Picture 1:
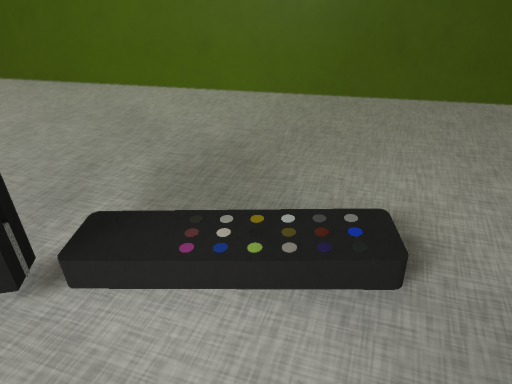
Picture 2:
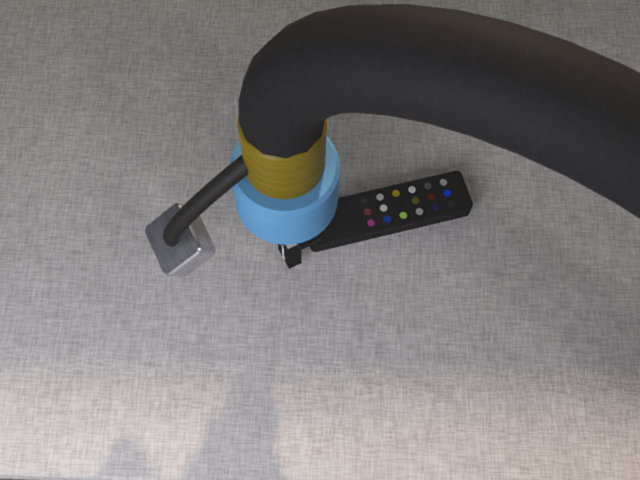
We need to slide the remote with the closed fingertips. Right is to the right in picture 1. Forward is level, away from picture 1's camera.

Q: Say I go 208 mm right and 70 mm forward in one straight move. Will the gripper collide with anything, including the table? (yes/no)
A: yes
